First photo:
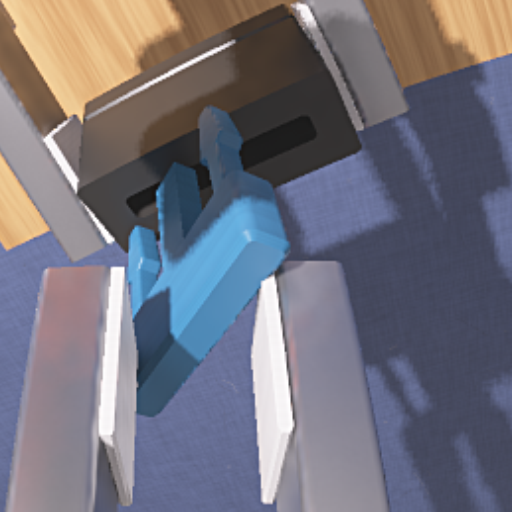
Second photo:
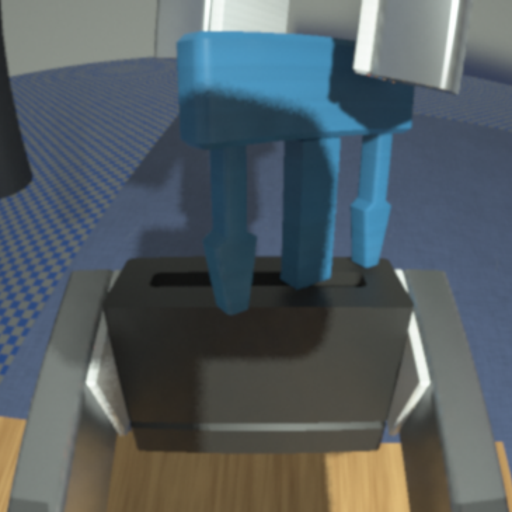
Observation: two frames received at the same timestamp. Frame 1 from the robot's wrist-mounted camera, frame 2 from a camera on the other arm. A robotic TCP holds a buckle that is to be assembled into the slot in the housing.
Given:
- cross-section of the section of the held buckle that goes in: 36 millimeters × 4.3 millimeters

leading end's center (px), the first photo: x=175, y=179
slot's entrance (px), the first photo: x=219, y=167
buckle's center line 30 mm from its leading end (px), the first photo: x=189, y=296
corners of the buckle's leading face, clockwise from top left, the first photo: x=207, y=104, x=229, y=113, x=148, y=244, x=128, y=238
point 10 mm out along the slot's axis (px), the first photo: x=226, y=200
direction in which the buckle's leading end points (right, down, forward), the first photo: [-0.06, -0.78, 0.63]
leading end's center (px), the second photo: x=305, y=280
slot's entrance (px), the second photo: x=258, y=278
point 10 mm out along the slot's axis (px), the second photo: x=258, y=223
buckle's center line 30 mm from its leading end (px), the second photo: x=313, y=97
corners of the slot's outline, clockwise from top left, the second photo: x=154, y=272, x=361, y=272, x=368, y=287, x=147, y=287
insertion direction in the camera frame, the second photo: [0.00, 0.82, 0.57]
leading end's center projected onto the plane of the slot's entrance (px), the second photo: x=305, y=285
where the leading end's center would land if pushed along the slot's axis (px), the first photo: x=175, y=176
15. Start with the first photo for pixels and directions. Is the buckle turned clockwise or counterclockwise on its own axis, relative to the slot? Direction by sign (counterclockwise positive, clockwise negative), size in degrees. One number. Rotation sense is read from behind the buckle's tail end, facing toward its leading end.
35
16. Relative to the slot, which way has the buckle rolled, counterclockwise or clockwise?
counterclockwise
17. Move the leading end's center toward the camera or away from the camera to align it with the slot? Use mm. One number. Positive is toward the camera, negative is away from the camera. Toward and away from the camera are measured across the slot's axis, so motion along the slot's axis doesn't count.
0
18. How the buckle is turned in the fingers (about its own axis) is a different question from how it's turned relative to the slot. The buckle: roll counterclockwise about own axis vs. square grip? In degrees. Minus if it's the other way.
-29
